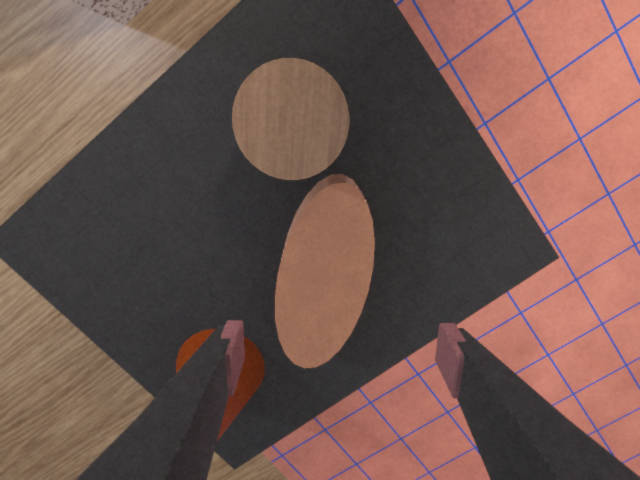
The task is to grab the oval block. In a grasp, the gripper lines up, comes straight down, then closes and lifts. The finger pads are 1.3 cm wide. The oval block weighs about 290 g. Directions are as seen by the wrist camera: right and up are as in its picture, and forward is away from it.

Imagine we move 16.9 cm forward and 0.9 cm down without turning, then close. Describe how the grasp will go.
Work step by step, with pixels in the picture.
Open fingertips: (285, 298) and (374, 299)
Their height above the table: 2.7 cm
Way in: a finger hits the oval block at (276, 297).
Answer: A finger hits the oval block on the way in.

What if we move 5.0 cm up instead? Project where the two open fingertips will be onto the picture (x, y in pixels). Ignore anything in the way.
(244, 202) and (436, 206)

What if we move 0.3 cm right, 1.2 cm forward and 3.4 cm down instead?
(256, 419) and (435, 420)

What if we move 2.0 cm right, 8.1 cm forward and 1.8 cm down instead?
(306, 336) and (430, 337)

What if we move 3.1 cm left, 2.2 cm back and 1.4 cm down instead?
(129, 403) and (356, 406)

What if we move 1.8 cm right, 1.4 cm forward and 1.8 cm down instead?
(295, 375) and (470, 377)

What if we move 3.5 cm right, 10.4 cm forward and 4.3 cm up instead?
(331, 228) and (444, 229)

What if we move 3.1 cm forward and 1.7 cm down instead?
(257, 361) and (416, 363)

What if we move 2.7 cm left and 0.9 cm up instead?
(168, 314) and (361, 316)
